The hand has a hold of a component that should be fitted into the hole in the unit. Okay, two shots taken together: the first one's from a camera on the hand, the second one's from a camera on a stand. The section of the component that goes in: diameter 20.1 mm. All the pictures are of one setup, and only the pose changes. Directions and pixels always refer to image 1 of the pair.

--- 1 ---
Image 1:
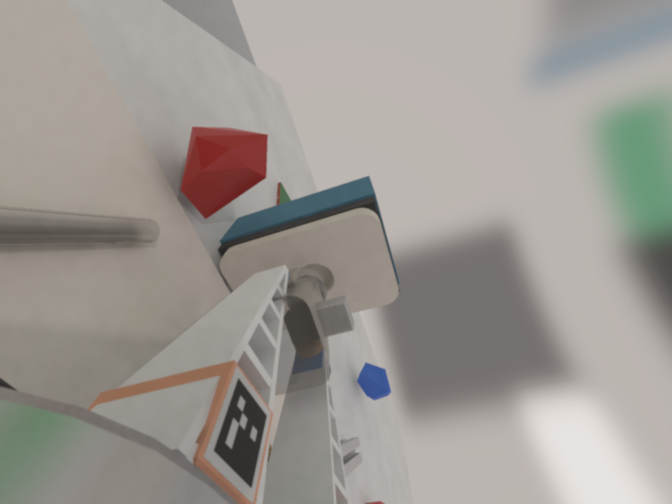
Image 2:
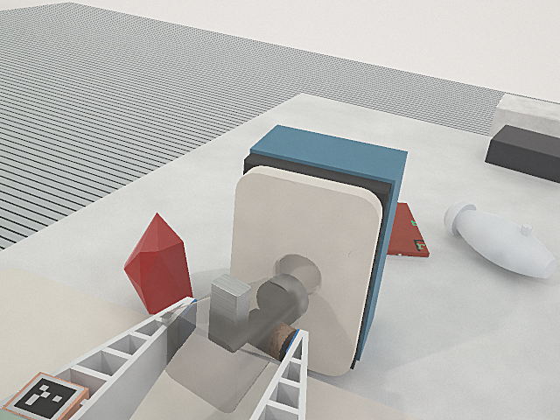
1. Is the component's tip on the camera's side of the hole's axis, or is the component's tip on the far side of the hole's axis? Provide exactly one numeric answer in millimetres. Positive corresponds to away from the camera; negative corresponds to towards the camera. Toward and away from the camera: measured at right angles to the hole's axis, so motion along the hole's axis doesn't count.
1.5
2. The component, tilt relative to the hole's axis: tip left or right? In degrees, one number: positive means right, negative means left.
7.1
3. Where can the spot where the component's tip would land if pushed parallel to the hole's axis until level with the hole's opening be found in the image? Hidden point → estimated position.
[310, 281]

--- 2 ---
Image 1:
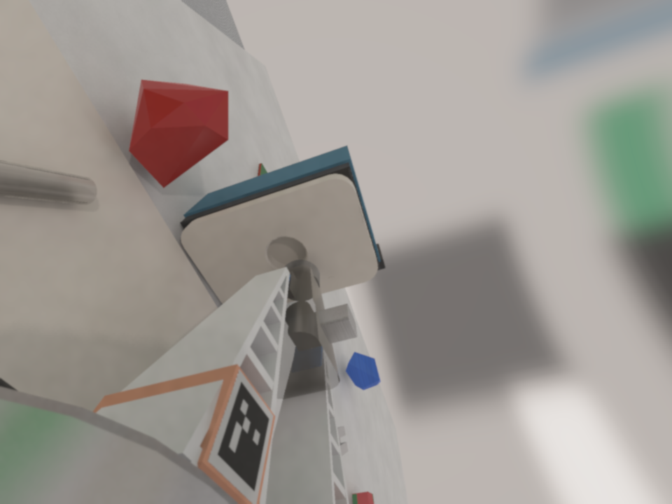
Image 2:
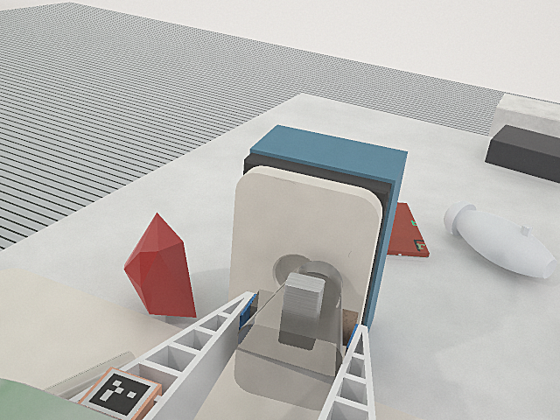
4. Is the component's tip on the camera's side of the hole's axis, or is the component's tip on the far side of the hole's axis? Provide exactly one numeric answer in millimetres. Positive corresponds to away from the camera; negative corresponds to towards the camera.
6.9
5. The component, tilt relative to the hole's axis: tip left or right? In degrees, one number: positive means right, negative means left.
-2.3
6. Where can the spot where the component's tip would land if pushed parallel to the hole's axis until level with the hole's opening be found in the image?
[301, 269]
